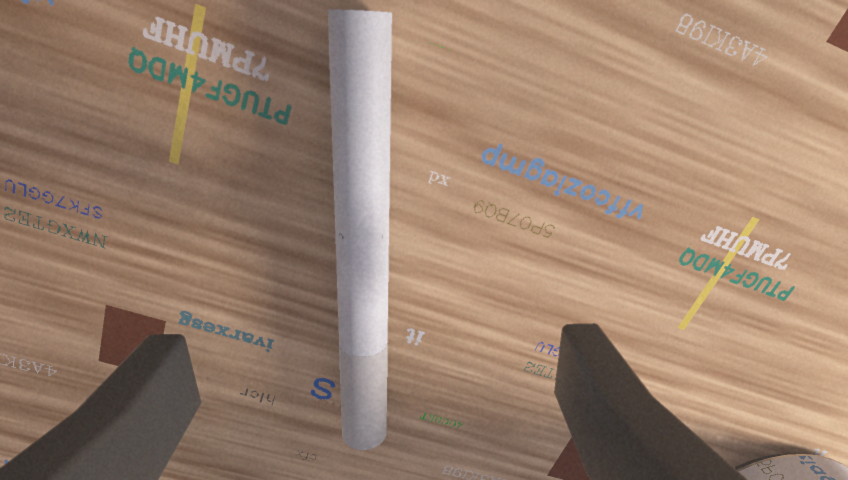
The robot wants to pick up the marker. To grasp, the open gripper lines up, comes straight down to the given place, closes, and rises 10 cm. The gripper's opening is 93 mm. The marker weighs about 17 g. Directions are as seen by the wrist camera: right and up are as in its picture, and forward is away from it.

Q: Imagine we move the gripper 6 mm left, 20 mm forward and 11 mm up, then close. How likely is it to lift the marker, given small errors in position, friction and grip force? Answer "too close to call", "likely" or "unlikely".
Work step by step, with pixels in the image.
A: Open fingertips: [204, 314] and [517, 306]
Their height above the table: 19 mm
Way in: clear.
Between the pads: nothing. They close 3 mm short of it.
Answer: unlikely

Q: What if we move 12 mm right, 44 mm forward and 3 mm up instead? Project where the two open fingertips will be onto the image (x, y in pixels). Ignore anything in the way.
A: [289, 328] and [557, 321]

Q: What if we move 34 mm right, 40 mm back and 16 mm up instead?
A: [282, 341] and [817, 328]

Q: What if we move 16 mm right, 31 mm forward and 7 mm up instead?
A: [290, 324] and [580, 317]

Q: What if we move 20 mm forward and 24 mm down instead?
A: [225, 436] and [539, 426]

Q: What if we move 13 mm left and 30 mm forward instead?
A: [196, 345] and [489, 337]
